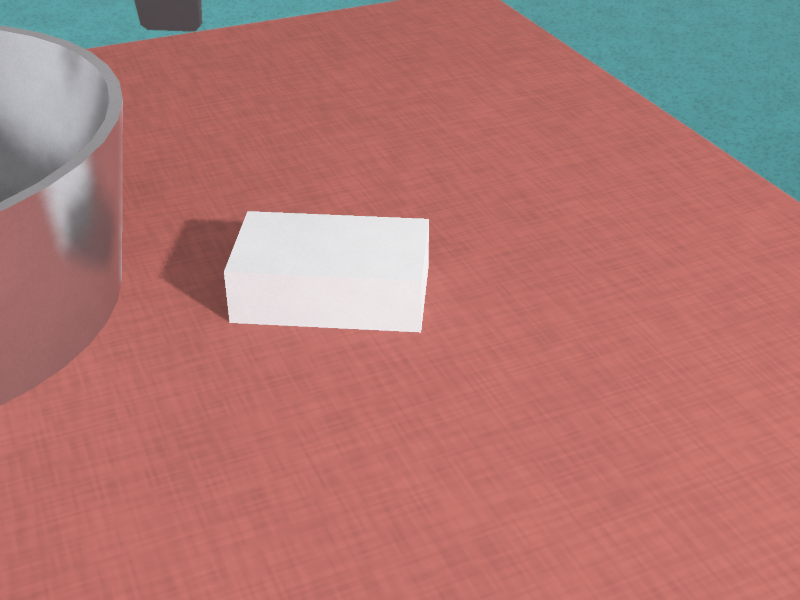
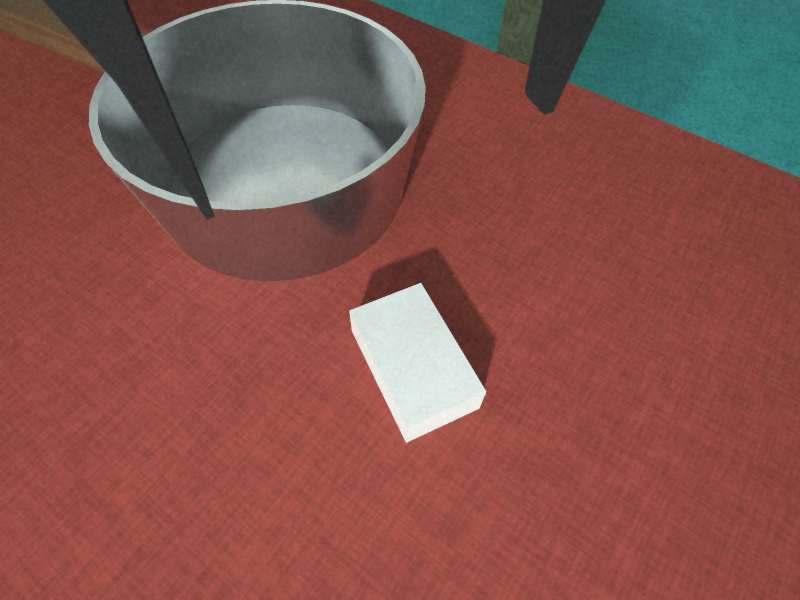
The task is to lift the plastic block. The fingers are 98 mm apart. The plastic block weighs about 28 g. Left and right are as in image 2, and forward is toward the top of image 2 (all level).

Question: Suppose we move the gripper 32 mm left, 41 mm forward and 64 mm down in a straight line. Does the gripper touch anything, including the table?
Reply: Yes.
